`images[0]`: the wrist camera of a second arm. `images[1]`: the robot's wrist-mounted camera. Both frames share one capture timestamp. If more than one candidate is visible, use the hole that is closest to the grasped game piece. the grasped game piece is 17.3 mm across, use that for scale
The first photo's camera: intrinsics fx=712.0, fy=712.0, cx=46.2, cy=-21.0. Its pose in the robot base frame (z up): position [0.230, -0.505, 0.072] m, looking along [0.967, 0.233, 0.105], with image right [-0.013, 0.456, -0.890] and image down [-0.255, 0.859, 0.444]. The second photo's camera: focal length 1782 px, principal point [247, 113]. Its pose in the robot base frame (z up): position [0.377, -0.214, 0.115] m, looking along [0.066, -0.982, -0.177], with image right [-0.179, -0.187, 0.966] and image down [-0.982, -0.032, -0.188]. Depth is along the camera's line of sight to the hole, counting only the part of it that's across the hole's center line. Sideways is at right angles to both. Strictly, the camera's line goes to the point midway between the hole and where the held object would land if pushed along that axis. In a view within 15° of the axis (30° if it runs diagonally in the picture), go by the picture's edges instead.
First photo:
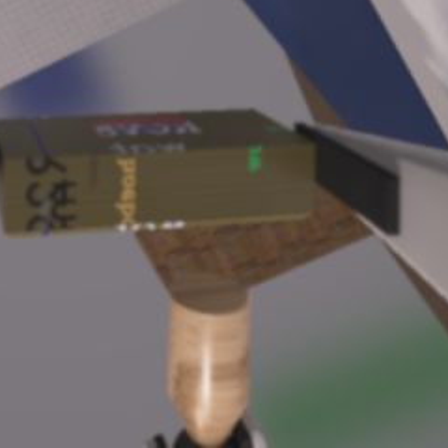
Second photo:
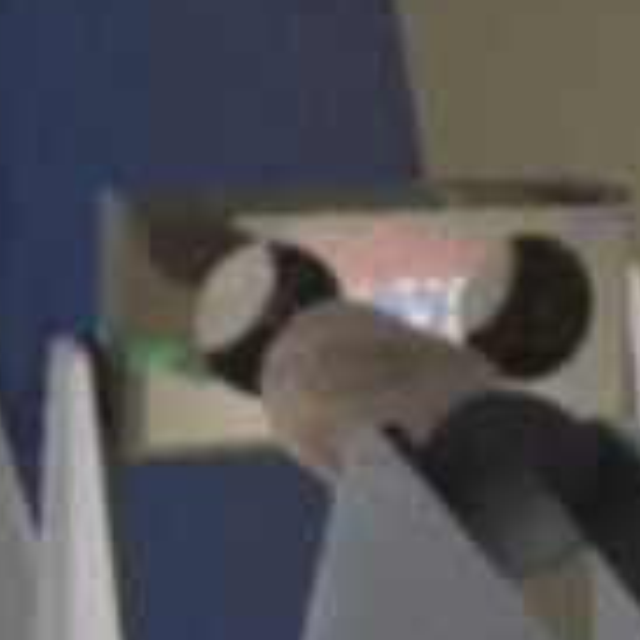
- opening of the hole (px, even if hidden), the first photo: [209, 198]
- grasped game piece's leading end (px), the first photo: [209, 291]
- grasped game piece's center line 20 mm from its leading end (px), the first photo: [208, 380]
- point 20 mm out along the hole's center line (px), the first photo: [207, 287]
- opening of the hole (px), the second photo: [272, 320]
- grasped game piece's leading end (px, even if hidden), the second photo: [339, 382]
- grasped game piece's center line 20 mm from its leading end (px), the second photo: [417, 429]
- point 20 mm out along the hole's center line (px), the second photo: [335, 356]
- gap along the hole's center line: 19.5 mm
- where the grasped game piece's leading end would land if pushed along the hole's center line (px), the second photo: [278, 345]
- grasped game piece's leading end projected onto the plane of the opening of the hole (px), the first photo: [211, 203]

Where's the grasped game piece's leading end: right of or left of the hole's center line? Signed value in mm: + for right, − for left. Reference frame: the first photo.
0.5

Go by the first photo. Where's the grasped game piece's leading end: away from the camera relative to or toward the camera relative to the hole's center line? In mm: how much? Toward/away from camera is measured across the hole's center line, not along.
toward, 2.9 mm

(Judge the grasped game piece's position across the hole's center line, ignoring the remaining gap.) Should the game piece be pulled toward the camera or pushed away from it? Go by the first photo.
pushed

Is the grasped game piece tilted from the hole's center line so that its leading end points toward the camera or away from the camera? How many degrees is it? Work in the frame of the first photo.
0°

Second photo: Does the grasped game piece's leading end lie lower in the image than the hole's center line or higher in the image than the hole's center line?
lower
